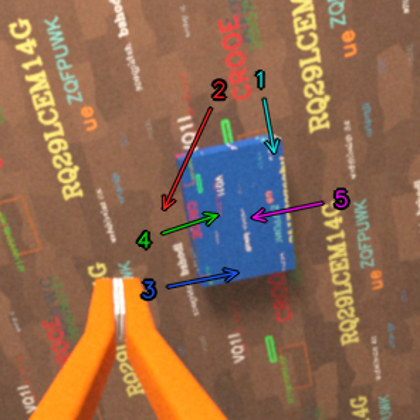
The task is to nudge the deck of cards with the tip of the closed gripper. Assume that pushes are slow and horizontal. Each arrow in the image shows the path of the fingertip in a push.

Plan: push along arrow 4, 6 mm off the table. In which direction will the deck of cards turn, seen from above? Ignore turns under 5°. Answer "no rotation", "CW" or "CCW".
no rotation
